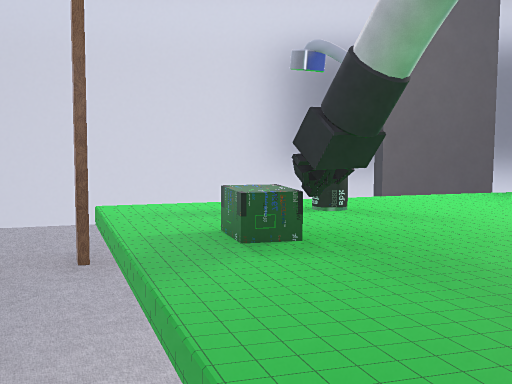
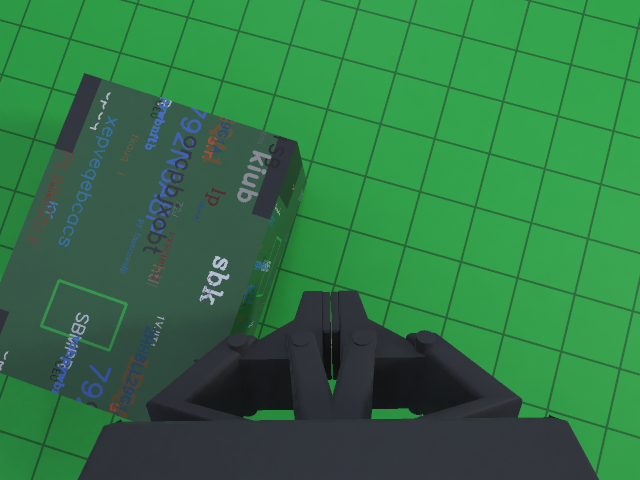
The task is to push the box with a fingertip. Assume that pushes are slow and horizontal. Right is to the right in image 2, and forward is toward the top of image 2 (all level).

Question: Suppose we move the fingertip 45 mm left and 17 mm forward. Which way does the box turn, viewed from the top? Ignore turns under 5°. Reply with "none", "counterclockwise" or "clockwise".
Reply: none

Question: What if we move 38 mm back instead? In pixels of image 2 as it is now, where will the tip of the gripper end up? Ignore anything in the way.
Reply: (331, 450)

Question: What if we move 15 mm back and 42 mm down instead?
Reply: (330, 348)

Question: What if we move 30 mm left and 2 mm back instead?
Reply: (228, 321)

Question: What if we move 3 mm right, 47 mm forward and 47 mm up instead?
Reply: (344, 92)
